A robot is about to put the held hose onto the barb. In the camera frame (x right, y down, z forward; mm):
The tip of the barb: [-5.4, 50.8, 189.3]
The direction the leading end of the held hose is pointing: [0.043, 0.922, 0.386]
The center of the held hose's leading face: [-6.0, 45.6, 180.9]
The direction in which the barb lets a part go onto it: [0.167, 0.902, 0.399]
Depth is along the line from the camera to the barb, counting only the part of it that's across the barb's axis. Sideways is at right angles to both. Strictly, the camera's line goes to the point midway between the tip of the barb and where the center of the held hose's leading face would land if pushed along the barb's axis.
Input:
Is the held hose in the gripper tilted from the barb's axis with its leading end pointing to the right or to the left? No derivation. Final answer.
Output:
left
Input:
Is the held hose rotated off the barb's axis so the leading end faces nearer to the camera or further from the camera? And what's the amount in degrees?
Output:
further, 0.1 degrees
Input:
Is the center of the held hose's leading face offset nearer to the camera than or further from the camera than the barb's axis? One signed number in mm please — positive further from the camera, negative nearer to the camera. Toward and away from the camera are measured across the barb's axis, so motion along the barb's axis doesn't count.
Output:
-6
